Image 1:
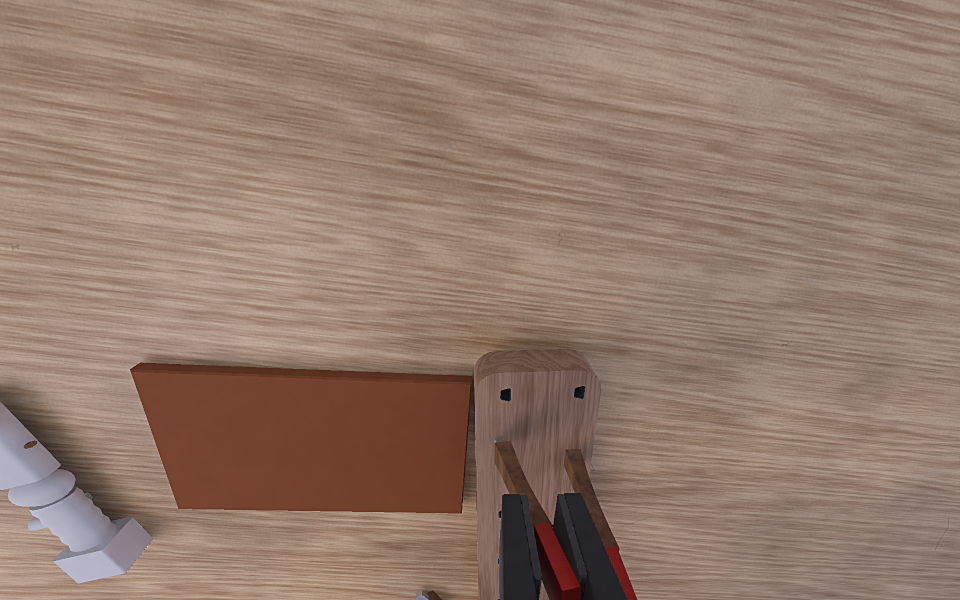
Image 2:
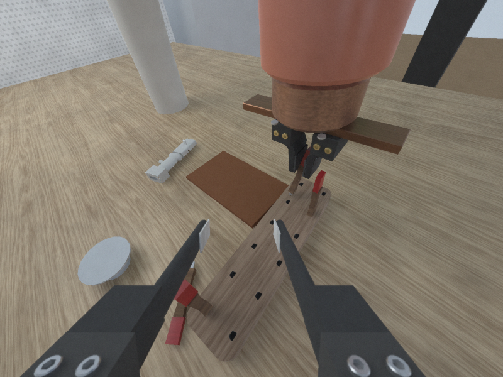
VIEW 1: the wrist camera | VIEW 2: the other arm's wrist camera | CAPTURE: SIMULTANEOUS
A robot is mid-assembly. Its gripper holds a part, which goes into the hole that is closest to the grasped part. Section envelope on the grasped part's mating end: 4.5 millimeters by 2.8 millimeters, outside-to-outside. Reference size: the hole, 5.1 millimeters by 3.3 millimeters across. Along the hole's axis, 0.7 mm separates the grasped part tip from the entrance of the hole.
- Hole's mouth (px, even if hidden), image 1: [504, 459]
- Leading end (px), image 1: [498, 441]
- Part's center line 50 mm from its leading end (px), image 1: [556, 575]
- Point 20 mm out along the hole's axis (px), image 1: [510, 510]
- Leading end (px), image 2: [290, 194]
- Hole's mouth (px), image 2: [287, 201]
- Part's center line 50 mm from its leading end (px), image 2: [308, 155]
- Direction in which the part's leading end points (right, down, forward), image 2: [-0.15, 0.69, 0.71]
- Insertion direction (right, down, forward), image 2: [0.10, 0.67, 0.74]
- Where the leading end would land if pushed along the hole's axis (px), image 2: [290, 194]
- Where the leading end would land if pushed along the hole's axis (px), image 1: [498, 440]
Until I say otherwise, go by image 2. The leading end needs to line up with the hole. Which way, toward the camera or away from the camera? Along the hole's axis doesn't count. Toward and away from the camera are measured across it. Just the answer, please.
Toward
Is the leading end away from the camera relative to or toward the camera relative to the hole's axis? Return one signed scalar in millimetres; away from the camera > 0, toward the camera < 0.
9.4
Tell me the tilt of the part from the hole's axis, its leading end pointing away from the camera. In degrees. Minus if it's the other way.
-5
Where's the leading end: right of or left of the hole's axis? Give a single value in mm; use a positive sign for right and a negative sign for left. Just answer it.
1.9
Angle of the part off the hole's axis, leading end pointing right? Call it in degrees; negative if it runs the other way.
-13
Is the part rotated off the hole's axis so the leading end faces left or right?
Left
